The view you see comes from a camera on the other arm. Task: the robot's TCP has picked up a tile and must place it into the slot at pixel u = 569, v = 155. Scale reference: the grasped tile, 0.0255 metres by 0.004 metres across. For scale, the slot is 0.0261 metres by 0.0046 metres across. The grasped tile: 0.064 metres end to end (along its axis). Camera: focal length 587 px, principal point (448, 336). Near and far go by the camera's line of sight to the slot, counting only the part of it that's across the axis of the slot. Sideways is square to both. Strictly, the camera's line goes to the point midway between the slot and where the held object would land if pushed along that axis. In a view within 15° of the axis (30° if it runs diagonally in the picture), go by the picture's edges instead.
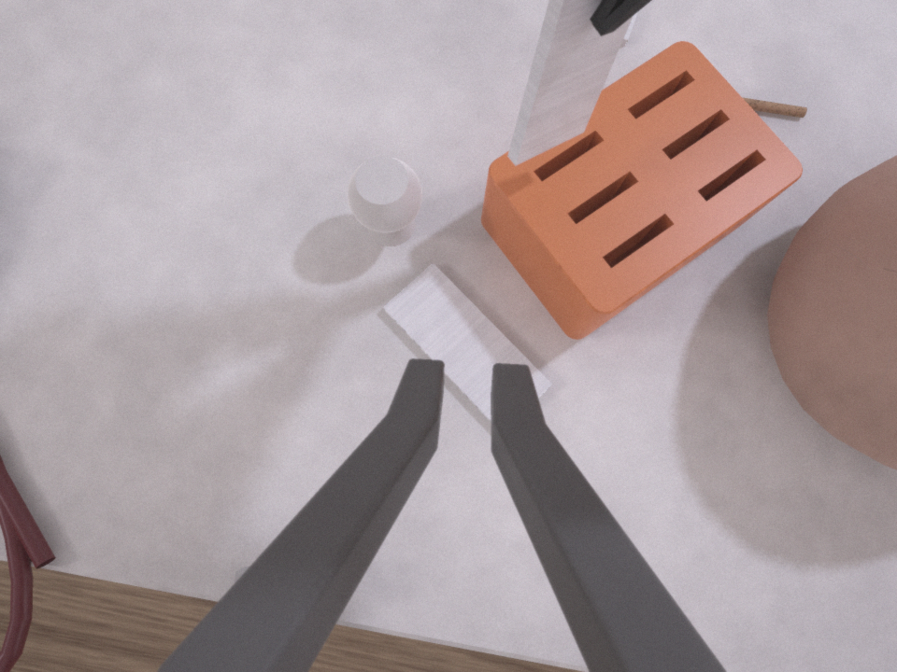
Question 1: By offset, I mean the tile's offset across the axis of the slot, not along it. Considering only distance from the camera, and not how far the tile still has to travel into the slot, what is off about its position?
It is too close to the camera
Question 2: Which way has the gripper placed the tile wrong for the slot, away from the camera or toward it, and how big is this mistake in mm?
Toward the camera, 10.6 mm.
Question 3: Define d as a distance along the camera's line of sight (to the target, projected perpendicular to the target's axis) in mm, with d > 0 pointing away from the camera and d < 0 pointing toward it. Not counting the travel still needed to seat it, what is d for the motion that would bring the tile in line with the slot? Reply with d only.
10.6
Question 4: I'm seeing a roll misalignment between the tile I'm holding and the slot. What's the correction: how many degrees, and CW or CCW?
3° CCW
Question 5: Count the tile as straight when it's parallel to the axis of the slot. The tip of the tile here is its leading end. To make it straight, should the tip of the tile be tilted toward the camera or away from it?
The tip should be tilted 11° away from the camera.
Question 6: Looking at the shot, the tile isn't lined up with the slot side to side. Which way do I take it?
Right
